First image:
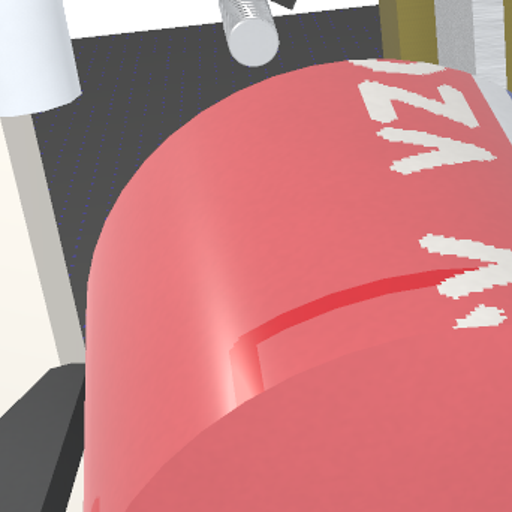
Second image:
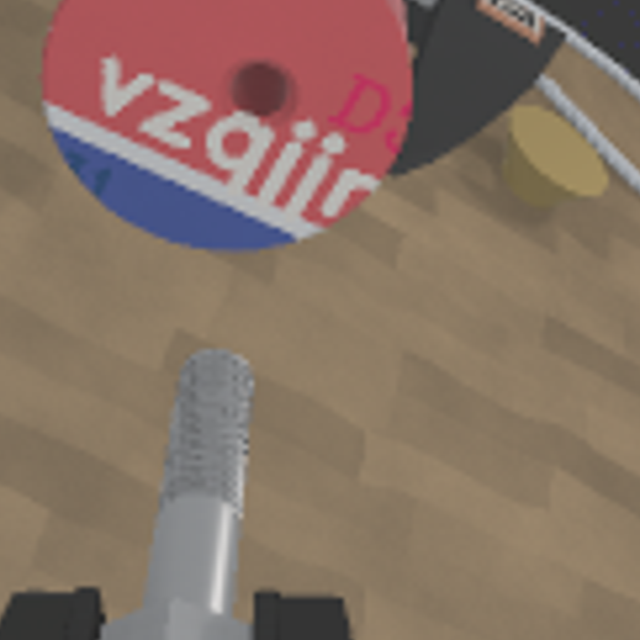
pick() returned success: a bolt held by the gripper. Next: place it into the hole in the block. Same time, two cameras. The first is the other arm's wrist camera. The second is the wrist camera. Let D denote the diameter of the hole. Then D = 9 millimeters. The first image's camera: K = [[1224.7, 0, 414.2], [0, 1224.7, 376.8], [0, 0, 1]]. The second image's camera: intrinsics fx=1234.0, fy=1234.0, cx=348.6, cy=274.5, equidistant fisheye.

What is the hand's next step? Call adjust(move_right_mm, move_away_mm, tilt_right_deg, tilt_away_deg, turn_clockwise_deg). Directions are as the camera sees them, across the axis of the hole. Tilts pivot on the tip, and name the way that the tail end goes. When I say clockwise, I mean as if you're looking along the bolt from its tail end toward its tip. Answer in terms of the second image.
adjust(0.2, -0.1, 0, 0, 0)
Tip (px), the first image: [253, 43]
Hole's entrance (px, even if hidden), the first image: [315, 294]
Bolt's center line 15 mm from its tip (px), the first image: [244, 7]
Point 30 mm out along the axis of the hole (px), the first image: [283, 164]
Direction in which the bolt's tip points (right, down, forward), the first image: [0.20, 0.60, -0.77]
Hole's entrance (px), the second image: [258, 94]
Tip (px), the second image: [216, 376]
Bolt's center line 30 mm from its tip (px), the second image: [190, 588]
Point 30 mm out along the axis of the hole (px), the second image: [244, 190]
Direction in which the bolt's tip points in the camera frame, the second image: [-0.01, -0.55, 0.84]
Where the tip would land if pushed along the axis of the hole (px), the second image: [257, 95]
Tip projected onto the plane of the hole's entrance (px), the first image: [317, 295]
